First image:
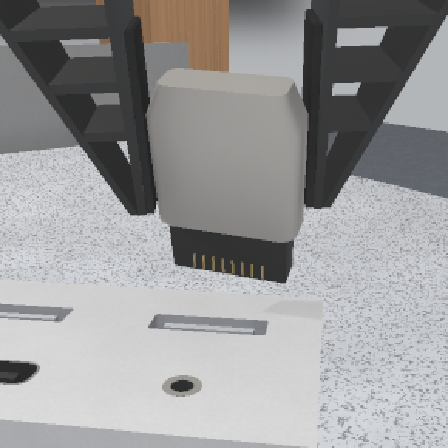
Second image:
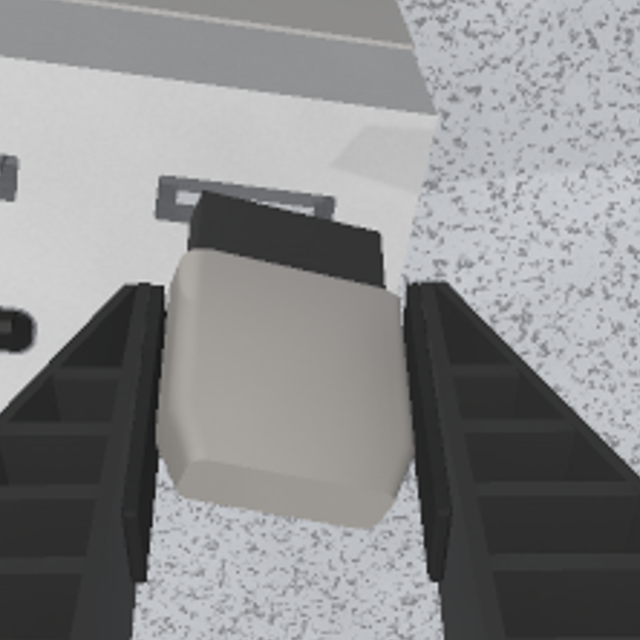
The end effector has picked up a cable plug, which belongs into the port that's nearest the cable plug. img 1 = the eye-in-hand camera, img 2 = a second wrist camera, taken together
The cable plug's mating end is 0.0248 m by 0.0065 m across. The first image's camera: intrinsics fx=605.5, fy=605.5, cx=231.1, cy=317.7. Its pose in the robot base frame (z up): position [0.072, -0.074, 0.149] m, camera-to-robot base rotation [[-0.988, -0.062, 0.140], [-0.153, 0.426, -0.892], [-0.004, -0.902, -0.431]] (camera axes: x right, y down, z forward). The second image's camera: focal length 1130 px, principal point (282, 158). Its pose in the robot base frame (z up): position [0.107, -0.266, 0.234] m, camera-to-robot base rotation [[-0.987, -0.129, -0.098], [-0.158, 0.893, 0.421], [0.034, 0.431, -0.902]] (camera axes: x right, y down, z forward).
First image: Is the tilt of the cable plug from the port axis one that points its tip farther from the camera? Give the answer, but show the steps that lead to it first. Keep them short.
If it were straight, the cable plug would be seen about 69° from end-on
It's seen about 52° from end-on
Its rear end leans 69 - 52 = 17° closer to the camera, so its tip points farther from the camera
Answer: Yes
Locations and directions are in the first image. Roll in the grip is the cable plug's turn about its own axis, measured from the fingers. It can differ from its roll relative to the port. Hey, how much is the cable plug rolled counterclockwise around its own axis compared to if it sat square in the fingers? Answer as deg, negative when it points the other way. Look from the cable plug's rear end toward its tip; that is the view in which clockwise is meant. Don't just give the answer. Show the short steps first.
Across its tip, its midline runs from (179, 256) to (289, 275)
Square in the fingers, that would run from (175, 268) to (290, 263)
So it's rolled about 19° clockwise
Answer: -19
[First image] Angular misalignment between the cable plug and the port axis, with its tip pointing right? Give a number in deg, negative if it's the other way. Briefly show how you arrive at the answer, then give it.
Tip at (232, 265)
30 mm back along its center line: (227, 135)
If it were straight, that would be at (232, 120)
The difference has a component of 6.2 px left
At about 5.32 px/mm, that's 6.2 / 5.32 = 1.2 mm
Its rear end leans asin(1.2 / 30) = 2° that way, so its tip points right
Answer: 2
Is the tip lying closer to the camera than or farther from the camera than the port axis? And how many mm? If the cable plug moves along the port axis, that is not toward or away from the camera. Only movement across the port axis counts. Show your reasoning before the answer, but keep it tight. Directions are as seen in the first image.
The first image: tip at (232, 265), port at (208, 324)
The second image: tip at (285, 226), port at (245, 208)
Let g be the gap along the axis, d the offset away from the first image's camera, and s the offset to the right in the first image
s ≈ 5.4 mm
In the first image it looks 12.5 mm out along the axis: 0.9 g + 0.44 d - 0.01 s = 12.5
In the second image it looks 2.4 mm out along the axis: 0.47 g - 0.88 d - 0.02 s = 2.4
Solving: g = 12.2 mm, d = 3.6 mm
Answer: Farther, 3.6 mm
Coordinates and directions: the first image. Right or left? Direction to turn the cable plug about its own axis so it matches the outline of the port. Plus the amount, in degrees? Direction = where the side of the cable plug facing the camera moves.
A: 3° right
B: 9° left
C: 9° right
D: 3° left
C
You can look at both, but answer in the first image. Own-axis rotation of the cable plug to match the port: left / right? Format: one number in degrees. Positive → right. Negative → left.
9
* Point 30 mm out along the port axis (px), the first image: (205, 187)
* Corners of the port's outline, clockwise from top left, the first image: (156, 313), (268, 320), (265, 335), (147, 327)
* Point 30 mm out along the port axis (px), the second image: (246, 326)
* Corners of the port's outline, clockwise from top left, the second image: (159, 174), (337, 197), (328, 240), (153, 219)
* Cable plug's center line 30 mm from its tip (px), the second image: (285, 418)
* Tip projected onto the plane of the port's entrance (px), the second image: (282, 184)
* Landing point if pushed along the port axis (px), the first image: (233, 316)
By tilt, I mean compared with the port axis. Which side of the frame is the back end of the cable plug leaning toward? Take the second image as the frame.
Left
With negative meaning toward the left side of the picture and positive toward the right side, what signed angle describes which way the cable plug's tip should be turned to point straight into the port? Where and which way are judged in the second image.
-2°
